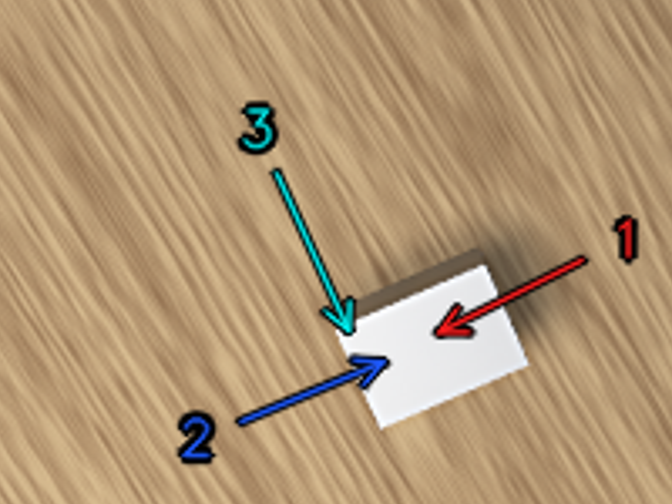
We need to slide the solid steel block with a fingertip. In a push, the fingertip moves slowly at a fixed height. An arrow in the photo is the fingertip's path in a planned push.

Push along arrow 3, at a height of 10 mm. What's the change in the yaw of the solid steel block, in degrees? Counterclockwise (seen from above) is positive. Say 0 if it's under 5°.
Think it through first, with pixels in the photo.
The push goes from (276, 172) to (348, 330).
In the photo, it goes mostly down.
The center of mass is at (430, 335).
The push's line passes left of the center of mass.
Pushing down, left of the center of mass, turns it counterclockwise.
Answer: 38
